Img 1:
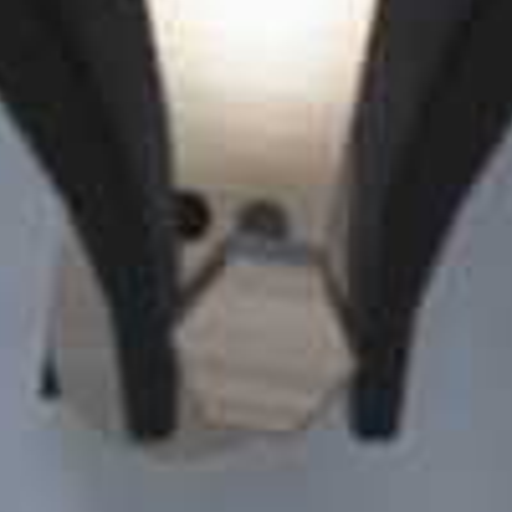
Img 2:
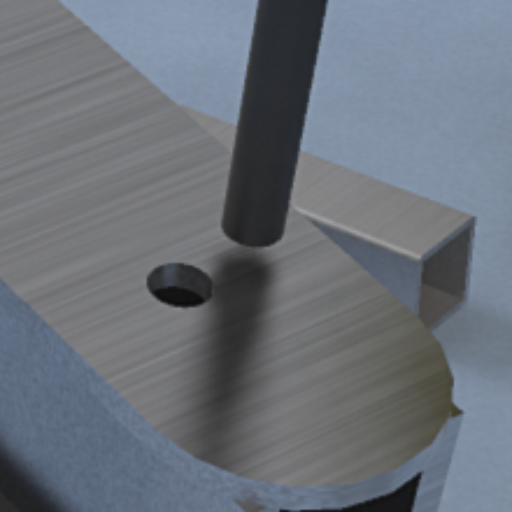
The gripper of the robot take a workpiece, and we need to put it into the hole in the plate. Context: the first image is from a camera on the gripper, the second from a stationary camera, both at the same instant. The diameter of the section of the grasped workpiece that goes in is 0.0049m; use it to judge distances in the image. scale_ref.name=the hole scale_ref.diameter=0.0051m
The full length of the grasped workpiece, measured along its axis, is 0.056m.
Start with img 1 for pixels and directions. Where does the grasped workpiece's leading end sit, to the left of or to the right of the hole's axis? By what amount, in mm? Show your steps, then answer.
Tip at (262, 226), hole at (185, 216)
Gap along the axis ≈ 2.1 mm
Pushed straight in, it lands at (262, 223)
Its miss has a component of 77.8 px to the right
Scale that way ≈ 10.74 px/mm
Offset = 77.8 / 10.74 = 7.2 mm
Answer: right, 7.2 mm

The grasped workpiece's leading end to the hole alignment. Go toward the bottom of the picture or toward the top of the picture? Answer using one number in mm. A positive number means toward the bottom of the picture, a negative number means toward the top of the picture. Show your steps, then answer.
Tip at (262, 226), hole at (185, 216)
Gap along the axis ≈ 2.1 mm
Pushed straight in, it lands at (262, 223)
Its miss has a component of 6.4 px toward the bottom of the picture
Scale that way ≈ 10.77 px/mm
Offset = 6.4 / 10.77 = 0.6 mm
Answer: -0.6

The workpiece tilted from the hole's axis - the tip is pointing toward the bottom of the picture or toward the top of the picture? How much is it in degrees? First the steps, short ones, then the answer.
Tip at (262, 226)
50 mm back along its center line: (262, 330)
If it were straight, that would be at (262, 330)
The difference has a component of 0.0 px toward the top of the picture
At about 14.92 px/mm, that's 0.0 / 14.92 = 0.0 mm
Its rear end leans asin(0.0 / 50) = 0° that way
Answer: 0 degrees
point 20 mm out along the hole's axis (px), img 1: (175, 249)
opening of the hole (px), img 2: (180, 285)
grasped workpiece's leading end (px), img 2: (252, 226)
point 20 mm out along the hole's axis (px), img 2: (215, 63)
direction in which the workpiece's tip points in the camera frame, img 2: [-0.11, 0.66, 0.75]
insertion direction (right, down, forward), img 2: [-0.11, 0.66, 0.75]
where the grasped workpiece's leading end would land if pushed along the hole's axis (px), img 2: (248, 248)
